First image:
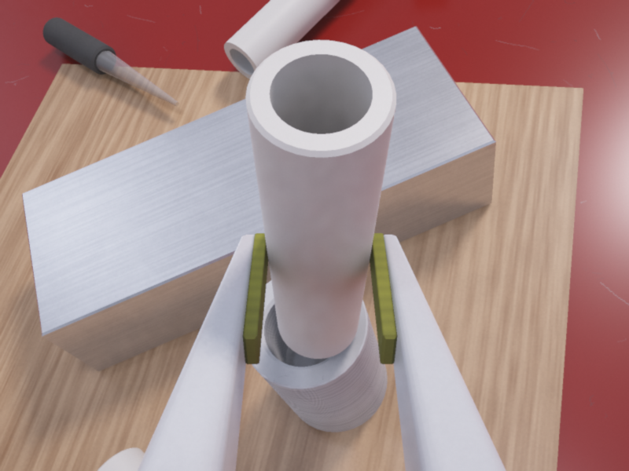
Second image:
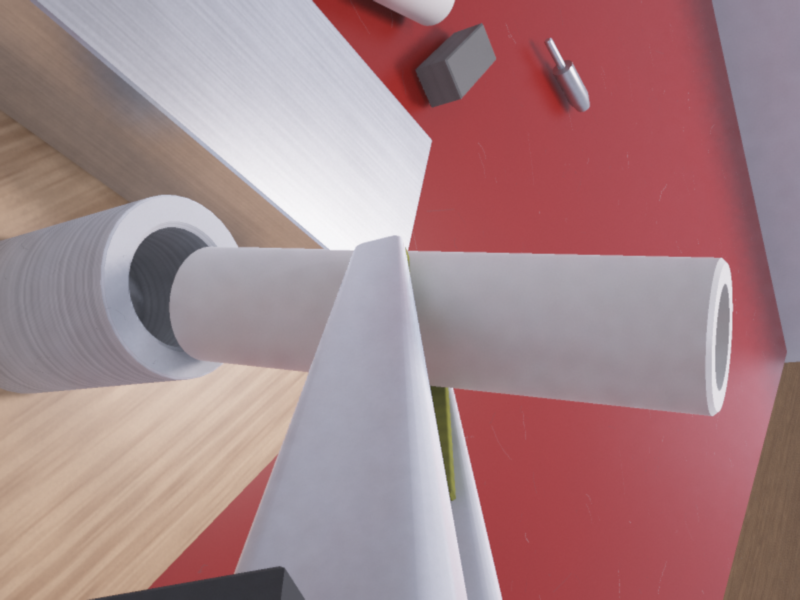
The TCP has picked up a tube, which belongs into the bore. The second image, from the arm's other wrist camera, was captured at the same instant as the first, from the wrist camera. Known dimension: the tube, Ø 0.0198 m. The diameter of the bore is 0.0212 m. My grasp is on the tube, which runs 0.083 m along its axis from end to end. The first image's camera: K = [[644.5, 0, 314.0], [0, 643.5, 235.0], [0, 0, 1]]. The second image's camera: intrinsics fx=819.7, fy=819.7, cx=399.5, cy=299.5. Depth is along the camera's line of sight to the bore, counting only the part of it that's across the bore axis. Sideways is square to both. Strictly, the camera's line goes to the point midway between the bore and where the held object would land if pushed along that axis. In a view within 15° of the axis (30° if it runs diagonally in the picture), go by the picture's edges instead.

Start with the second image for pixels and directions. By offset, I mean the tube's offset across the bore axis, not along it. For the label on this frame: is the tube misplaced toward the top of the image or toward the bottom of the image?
Bottom
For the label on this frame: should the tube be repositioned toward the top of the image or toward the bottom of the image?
Top
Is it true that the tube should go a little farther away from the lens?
No
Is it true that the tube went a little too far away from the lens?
Yes
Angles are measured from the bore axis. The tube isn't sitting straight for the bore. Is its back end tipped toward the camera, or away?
Away
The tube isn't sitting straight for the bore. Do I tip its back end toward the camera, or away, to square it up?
Toward
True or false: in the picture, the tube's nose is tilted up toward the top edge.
True
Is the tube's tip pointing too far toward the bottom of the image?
No
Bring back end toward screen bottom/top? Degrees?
Toward screen top, 10°
